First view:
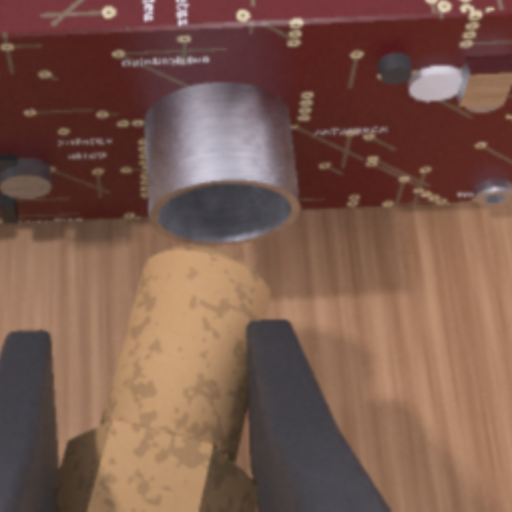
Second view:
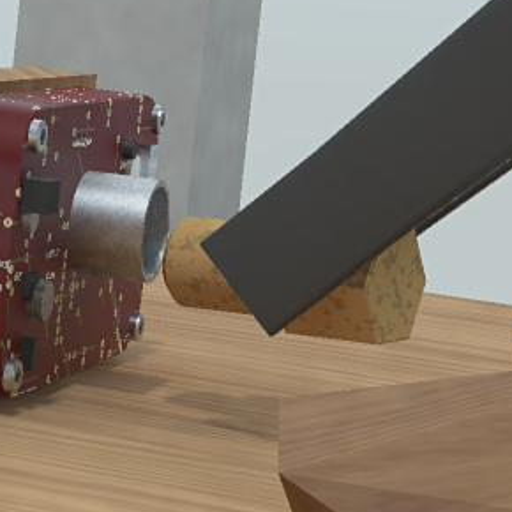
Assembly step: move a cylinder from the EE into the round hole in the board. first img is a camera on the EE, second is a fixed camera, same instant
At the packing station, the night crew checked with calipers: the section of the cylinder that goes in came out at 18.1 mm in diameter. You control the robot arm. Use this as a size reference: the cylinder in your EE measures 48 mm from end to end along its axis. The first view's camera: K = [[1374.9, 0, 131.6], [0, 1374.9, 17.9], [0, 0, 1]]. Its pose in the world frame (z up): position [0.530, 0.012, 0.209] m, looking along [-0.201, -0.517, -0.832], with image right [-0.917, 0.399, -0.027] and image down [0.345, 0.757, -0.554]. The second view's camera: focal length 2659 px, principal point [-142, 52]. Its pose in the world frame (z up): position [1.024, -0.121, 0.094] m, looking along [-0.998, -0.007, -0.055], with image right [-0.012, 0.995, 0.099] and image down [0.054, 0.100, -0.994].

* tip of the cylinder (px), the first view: [209, 272]
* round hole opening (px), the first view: [224, 214]
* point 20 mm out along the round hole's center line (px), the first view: [235, 352]
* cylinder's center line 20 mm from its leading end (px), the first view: [176, 406]
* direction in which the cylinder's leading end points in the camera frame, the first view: [0.25, -0.77, 0.58]
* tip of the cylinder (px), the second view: [181, 260]
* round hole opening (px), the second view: [155, 231]
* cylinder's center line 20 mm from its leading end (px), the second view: [269, 270]
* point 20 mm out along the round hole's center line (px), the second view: [252, 245]
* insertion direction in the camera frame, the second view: [-0.92, -0.11, 0.37]
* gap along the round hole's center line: 6.5 mm
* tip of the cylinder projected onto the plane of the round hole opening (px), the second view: [150, 256]
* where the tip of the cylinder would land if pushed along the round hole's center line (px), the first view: [206, 229]
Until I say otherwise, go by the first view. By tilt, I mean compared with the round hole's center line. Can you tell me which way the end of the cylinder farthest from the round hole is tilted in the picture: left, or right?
Left
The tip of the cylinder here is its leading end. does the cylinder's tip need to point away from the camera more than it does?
no
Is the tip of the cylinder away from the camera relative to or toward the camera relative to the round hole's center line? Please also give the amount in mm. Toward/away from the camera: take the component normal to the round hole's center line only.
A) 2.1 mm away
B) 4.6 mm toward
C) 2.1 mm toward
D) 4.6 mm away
D
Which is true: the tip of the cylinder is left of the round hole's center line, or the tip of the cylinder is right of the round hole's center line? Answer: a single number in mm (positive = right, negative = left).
-2.7
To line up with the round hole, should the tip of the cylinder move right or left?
right
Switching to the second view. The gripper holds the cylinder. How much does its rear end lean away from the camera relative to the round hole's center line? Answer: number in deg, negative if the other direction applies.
-17
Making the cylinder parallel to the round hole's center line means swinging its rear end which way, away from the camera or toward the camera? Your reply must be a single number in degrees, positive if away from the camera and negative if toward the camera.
17
